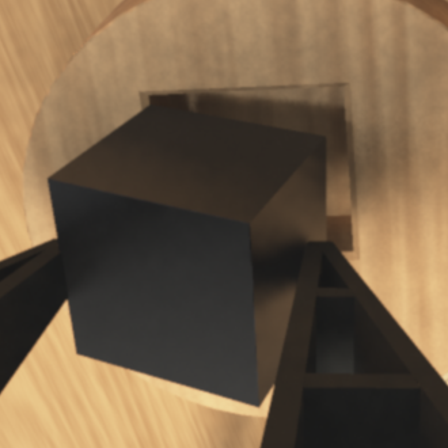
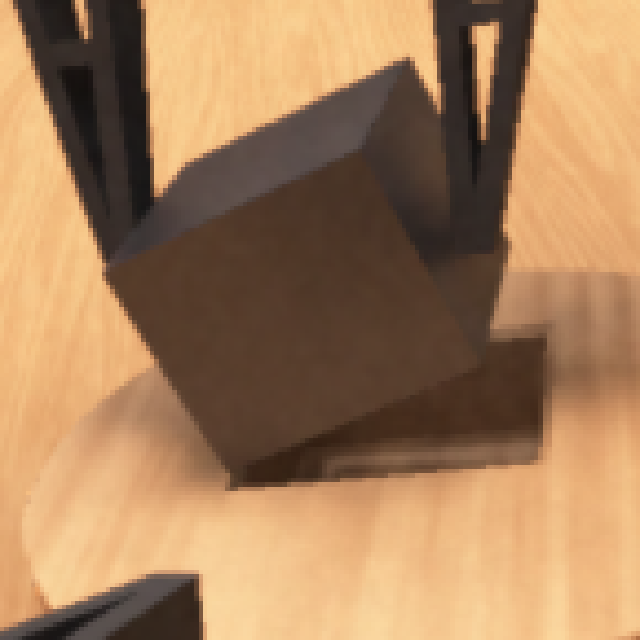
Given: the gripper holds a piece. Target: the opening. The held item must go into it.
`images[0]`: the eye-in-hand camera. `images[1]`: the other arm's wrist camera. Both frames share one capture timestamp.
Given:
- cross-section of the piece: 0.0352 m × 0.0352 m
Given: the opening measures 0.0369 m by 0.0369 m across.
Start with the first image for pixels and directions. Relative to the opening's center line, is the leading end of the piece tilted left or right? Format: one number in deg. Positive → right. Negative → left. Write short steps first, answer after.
Leading end at (240, 203)
20 mm back along its center line: (184, 262)
If it were straight, that would be at (224, 265)
The difference has a component of 39.8 px left
At about 6.05 px/mm, that's 39.8 / 6.05 = 6.6 mm
Its back end leans asin(6.6 / 20) = 19° that way, so its leading end points right
Answer: 19

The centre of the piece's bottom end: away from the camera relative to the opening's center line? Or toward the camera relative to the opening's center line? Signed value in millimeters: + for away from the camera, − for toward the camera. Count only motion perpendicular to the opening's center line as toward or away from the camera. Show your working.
The first image: leading end at (240, 203), opening at (254, 179)
The second image: leading end at (375, 354), opening at (400, 400)
Let g be the gap along the axis, d the offset away from the first image's camera, and s the offset to the right in the first image
s ≈ -1.6 mm
In the first image it looks 4.9 mm out along the axis: 0.5 g + 0.86 d + 0.01 s = 4.9
In the second image it looks 6.3 mm out along the axis: 0.9 g - 0.39 d - 0.2 s = 6.3
Solving: g = 7.3 mm, d = 1.5 mm
Answer: 1.5

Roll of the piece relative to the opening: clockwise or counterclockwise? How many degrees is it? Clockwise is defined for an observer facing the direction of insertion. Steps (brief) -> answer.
Across its leading end, its midline runs from (158, 185) to (326, 221)
Matched to the opening, that would run from (159, 190) to (326, 216)
So it's rolled about 3° clockwise
Answer: clockwise, 3 degrees

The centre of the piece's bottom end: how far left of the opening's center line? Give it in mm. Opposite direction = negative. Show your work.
Leading end at (240, 203), opening at (254, 179)
Gap along the axis ≈ 7.3 mm
Pushed straight in, it lands at (244, 183)
Its miss has a component of 8.4 px left
Scale that way ≈ 5.15 px/mm
Offset = 8.4 / 5.15 = 1.6 mm
Answer: 1.6

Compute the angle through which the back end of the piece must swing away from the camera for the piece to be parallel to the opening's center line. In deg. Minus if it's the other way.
-6

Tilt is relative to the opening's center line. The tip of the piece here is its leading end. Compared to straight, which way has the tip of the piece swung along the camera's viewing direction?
Toward the camera
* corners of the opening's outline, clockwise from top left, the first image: (146, 97), (343, 89), (353, 255), (173, 262)
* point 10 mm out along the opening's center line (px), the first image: (248, 206)
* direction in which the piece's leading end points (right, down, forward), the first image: [0.34, -0.39, 0.86]
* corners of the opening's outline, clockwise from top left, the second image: (284, 352), (545, 326), (539, 457), (236, 484)
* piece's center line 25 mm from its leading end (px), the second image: (277, 186)
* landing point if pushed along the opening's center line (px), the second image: (384, 405)

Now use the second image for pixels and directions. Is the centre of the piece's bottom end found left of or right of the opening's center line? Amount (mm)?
left, 2.1 mm
